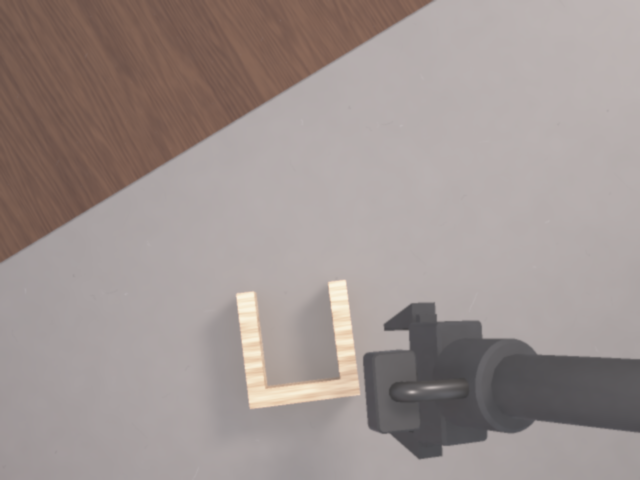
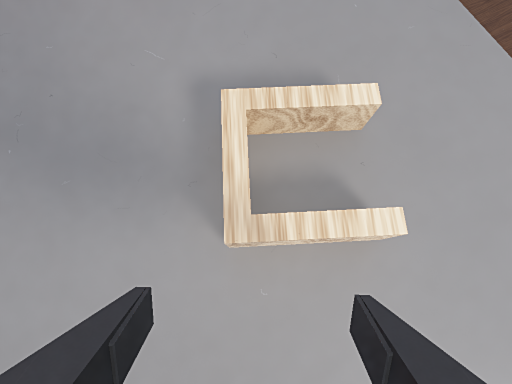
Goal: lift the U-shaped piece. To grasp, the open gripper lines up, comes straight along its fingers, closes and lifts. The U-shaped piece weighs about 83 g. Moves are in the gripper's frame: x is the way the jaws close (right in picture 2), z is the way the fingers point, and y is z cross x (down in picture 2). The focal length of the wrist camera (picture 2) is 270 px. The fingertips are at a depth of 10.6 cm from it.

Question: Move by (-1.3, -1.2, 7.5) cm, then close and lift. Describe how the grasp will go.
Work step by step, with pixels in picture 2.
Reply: Open fingertips: (175, 212) and (295, 217)
Their height above the table: 0.9 cm
Way in: a finger hits the U-shaped piece at (302, 239).
Answer: A finger hits the U-shaped piece on the way in.
